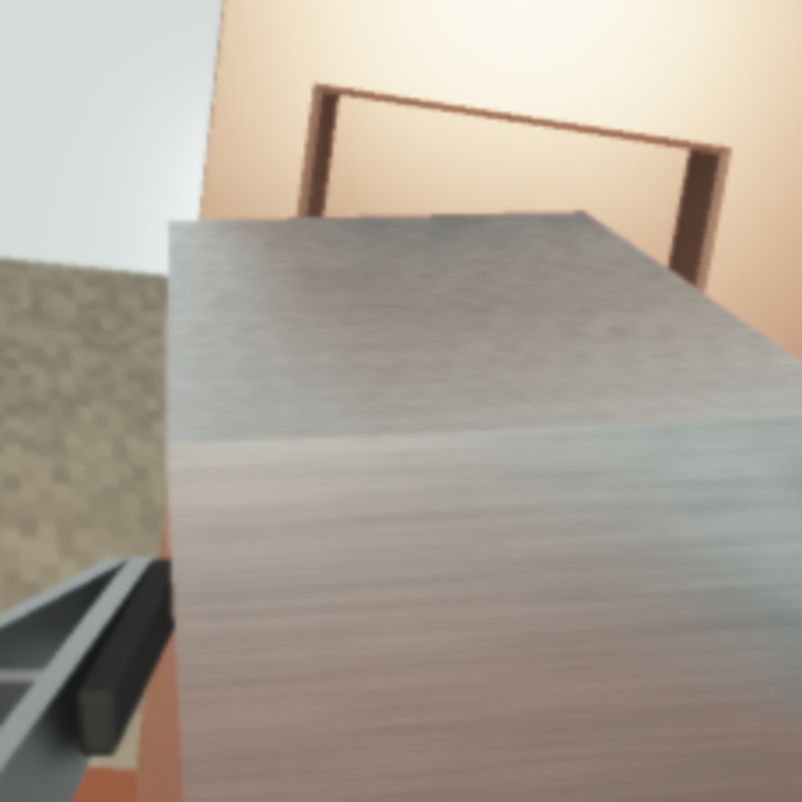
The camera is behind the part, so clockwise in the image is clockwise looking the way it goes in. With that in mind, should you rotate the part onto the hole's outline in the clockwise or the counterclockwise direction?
Rotate it in the clockwise direction.
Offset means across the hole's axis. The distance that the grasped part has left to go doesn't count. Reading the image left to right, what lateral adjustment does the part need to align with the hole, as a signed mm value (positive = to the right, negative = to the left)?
+10.8 mm
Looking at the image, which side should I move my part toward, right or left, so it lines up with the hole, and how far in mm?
Right, 10.8 mm
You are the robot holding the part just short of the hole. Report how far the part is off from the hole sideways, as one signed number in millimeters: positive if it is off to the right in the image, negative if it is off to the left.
-10.8 mm
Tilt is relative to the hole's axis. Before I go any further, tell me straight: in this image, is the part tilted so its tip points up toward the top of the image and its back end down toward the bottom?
Yes
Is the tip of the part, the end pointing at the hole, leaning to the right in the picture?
No
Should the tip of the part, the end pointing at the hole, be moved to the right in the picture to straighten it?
Yes
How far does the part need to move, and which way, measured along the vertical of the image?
6.7 mm toward the top
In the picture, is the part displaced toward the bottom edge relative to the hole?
Yes
